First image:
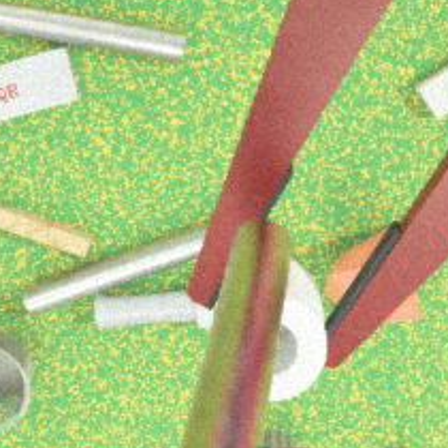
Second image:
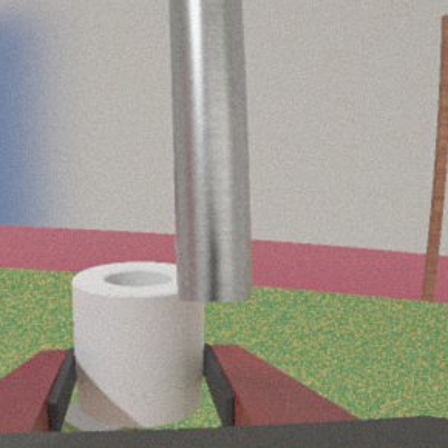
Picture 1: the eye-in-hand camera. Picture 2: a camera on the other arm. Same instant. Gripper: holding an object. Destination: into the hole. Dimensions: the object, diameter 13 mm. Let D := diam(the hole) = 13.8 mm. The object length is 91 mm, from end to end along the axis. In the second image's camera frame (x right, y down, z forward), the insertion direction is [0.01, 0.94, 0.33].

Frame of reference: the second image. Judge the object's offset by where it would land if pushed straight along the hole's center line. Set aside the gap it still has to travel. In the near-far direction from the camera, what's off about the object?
It's too near the camera.
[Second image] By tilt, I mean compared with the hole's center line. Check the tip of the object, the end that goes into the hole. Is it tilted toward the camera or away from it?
Toward the camera
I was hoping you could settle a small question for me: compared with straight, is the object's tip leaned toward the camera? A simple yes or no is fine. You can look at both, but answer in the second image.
Yes
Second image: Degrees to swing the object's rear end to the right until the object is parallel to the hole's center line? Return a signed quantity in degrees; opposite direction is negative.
1
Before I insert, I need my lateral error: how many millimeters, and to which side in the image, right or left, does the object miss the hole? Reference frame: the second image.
14 mm, right
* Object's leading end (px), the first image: (263, 245)
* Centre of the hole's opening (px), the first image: (267, 349)
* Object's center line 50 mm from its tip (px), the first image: (234, 386)
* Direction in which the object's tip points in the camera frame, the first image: [0.13, -0.63, 0.76]
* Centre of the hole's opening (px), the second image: (138, 277)
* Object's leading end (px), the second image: (214, 298)
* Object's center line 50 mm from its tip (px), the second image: (206, 17)
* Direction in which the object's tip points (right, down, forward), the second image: [0.02, 0.99, 0.12]
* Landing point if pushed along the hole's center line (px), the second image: (214, 307)
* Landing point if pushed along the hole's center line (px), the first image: (263, 243)
